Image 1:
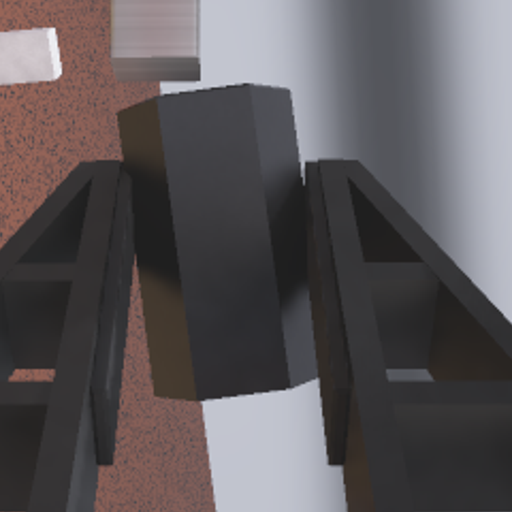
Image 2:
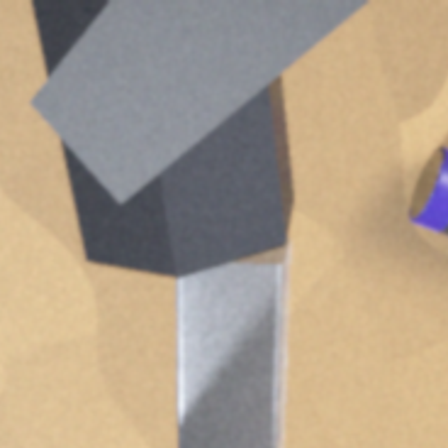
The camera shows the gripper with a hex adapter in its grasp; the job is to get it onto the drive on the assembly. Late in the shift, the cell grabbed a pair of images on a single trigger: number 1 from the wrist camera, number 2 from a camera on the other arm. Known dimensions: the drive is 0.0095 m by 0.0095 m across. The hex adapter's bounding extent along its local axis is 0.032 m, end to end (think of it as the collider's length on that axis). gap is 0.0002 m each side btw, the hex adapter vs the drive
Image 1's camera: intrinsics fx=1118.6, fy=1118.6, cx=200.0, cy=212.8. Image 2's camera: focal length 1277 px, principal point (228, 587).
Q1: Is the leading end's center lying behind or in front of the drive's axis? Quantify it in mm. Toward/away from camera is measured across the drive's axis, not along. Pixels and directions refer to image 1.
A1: behind, 2.8 mm
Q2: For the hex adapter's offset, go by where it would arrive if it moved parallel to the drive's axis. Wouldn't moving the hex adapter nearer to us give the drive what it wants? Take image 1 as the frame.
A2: Yes
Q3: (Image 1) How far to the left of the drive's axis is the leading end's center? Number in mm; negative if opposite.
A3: -5.1
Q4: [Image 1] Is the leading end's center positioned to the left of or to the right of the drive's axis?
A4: right
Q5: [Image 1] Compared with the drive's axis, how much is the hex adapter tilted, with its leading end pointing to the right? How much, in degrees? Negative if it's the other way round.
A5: -8
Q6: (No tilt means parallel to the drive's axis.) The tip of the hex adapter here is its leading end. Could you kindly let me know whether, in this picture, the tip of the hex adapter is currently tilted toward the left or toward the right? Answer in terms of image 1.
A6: The tip is tilted toward the left.
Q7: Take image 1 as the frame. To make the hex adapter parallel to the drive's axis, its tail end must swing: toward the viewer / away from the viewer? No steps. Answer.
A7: toward
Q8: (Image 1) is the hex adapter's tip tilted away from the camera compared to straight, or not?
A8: no
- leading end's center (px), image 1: (203, 99)
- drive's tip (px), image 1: (156, 69)
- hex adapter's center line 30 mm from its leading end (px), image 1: (239, 367)
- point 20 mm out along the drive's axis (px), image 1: (155, 252)
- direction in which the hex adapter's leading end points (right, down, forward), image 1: [-0.13, -0.99, 0.03]
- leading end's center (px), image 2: (193, 232)
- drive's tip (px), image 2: (234, 247)
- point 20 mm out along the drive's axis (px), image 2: (237, 2)
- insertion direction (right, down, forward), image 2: [-0.01, 0.87, 0.50]
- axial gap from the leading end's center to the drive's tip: 2.5 mm
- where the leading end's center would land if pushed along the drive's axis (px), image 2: (193, 261)
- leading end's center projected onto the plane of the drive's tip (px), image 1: (203, 77)
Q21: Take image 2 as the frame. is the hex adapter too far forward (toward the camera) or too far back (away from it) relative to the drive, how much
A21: too far forward, 4.6 mm
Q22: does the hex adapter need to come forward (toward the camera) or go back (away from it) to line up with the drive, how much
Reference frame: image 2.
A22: back, 4.6 mm
